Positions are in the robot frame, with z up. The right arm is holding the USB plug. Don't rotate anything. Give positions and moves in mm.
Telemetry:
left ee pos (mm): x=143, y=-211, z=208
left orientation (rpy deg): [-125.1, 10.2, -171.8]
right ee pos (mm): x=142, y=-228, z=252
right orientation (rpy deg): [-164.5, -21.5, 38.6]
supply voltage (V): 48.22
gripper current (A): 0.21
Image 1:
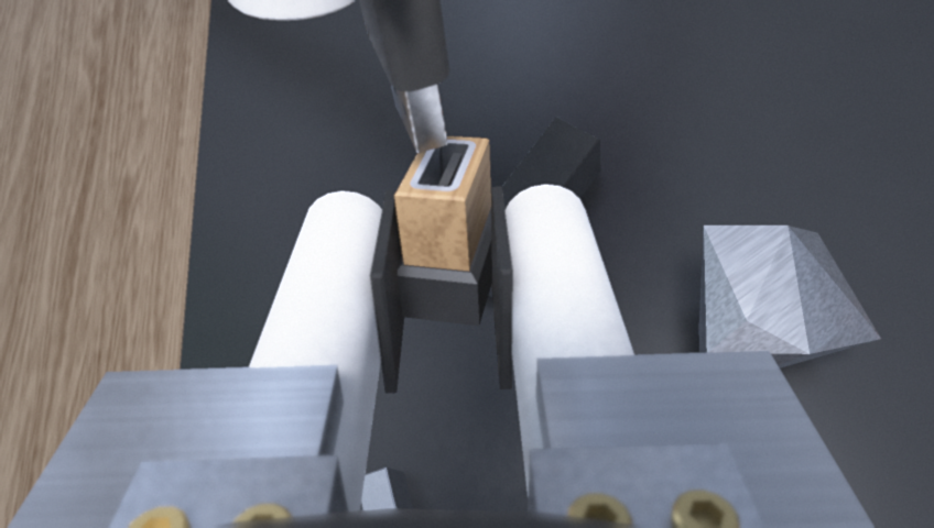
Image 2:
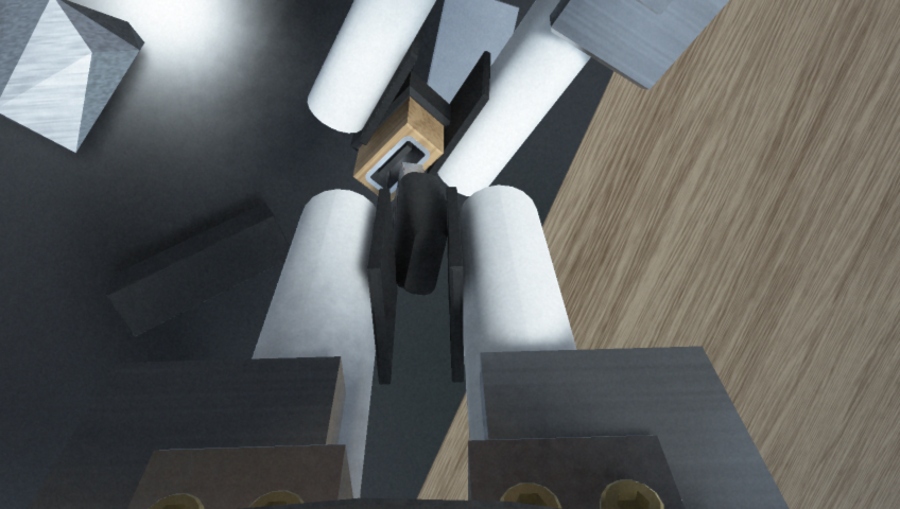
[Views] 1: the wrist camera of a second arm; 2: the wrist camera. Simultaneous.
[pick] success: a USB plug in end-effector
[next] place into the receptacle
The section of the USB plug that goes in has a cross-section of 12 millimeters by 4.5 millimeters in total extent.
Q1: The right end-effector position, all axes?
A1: x=142, y=-228, z=252

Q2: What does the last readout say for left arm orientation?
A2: [-125.1, 10.2, -171.8]
